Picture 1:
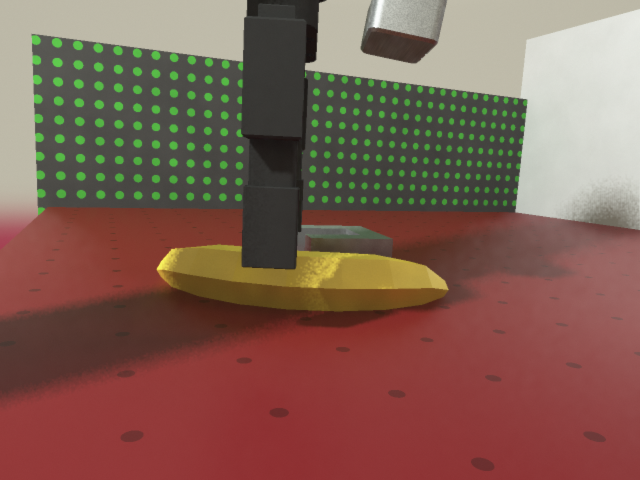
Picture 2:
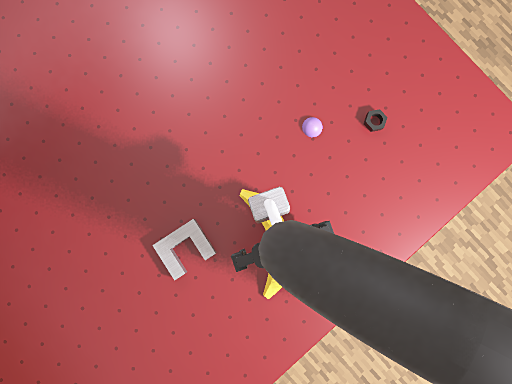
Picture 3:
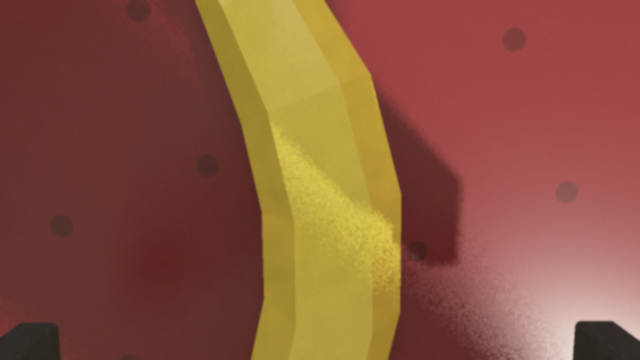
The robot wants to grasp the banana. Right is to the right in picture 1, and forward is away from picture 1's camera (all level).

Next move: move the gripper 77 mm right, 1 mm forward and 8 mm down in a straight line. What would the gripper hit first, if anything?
Nothing
